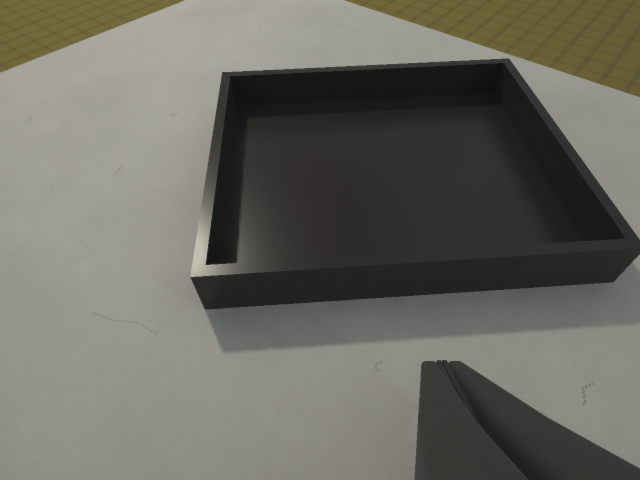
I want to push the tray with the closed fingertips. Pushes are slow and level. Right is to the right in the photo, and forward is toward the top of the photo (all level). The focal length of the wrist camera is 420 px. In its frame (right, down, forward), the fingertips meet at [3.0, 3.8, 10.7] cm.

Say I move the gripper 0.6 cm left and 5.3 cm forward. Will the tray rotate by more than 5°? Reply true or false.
false

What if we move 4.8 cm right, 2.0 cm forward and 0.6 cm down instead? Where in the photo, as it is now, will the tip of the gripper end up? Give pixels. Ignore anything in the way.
[585, 328]

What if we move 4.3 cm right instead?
[610, 389]

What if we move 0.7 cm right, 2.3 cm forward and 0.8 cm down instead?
[441, 324]
